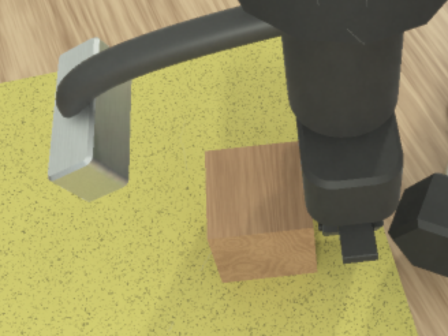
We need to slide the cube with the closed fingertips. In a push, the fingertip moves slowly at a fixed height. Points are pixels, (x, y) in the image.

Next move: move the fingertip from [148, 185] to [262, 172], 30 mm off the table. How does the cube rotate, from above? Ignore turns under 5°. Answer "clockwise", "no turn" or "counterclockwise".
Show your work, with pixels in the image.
In the image, it goes mostly right.
The center of mass is at [262, 212]. Projected to the push's height, it's at [261, 207].
The push's line passes above the center of mass.
Pushing right, above the center of mass, turns it clockwise.
Answer: clockwise
